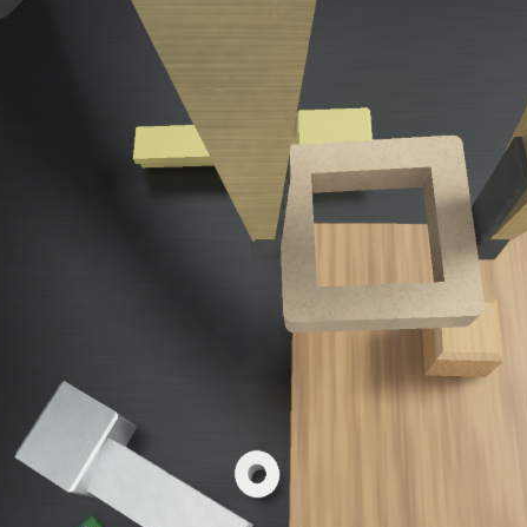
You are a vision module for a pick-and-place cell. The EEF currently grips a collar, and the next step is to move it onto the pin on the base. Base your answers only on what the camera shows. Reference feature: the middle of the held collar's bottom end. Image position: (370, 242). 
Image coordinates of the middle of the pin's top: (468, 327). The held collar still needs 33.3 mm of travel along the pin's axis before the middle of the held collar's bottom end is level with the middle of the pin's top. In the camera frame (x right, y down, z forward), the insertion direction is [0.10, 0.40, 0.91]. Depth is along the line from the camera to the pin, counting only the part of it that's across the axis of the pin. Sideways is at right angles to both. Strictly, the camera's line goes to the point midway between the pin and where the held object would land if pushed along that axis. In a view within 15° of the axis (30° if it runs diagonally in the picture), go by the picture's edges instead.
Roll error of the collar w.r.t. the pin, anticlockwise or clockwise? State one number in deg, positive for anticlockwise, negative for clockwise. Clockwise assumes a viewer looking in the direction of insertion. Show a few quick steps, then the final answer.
Across its lower end, its midline runs from (281, 246) to (462, 238)
Matched to the pin, that would run from (281, 241) to (462, 243)
So it's rolled about 3° anticlockwise
Answer: 3
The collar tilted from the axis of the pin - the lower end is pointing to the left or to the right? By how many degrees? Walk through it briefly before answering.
Lower end at (370, 242)
10 mm back along its center line: (374, 230)
If it were straight, that would be at (374, 227)
The difference has a component of 1.2 px to the right
At about 3.77 px/mm, that's 1.2 / 3.77 = 0.3 mm
Its rear end leans asin(0.3 / 10) = 2° that way, so its lower end points to the left
Answer: Left, 2°
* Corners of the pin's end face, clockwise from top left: (439, 301), (492, 302), (497, 353), (443, 351)
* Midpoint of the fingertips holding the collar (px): (371, 240)
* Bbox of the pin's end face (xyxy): [439, 301, 497, 353]
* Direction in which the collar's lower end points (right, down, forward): [0.11, 0.33, 0.94]
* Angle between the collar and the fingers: 10°
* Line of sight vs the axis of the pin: 21°
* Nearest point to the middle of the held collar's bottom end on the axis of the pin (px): (494, 291)
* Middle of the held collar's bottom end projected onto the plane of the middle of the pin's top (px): (362, 282)
